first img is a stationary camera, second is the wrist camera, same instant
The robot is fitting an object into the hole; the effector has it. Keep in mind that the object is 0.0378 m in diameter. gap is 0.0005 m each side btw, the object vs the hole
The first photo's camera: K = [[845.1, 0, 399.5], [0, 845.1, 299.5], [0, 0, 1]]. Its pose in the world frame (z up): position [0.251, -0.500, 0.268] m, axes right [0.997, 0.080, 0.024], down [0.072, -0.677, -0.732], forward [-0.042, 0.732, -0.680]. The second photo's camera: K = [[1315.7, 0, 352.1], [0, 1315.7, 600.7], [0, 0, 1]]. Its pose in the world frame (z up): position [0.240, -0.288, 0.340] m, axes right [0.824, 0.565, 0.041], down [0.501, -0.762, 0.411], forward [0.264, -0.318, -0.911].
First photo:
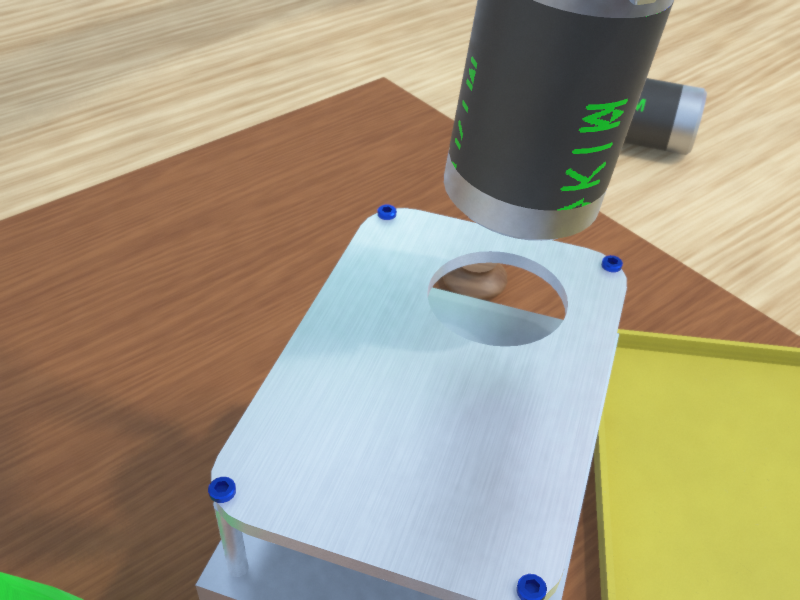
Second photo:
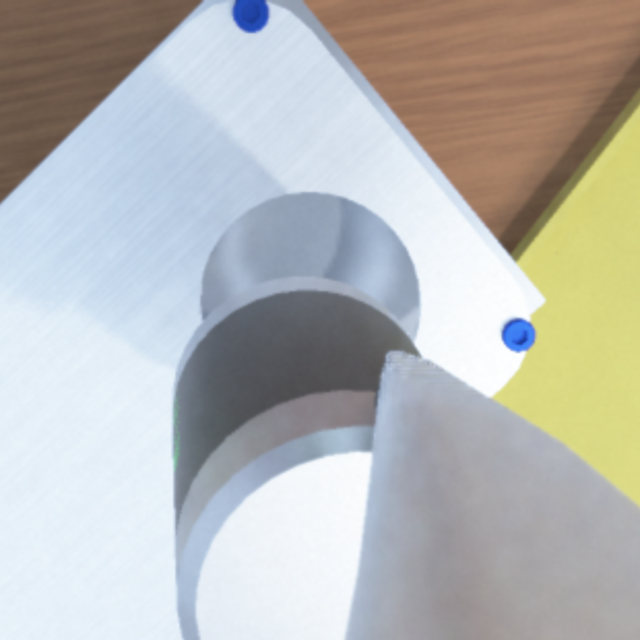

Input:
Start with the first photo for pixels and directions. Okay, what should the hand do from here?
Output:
Swing the object's tail end 6° left, pivoting on its leading end. Move the object 2 mm left and 6 mm away from the camera. Then push it straight in.
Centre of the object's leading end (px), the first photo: (519, 196)
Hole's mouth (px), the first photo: (497, 295)
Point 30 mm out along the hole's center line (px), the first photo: (509, 208)
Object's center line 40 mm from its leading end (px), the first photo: (562, 40)
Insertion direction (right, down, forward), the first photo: [-0.02, 0.73, 0.68]
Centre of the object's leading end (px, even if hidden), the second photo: (299, 399)
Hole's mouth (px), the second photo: (310, 307)
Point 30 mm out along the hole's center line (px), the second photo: (313, 348)
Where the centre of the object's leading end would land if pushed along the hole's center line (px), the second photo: (298, 340)
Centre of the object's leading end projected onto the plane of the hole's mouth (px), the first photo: (502, 311)
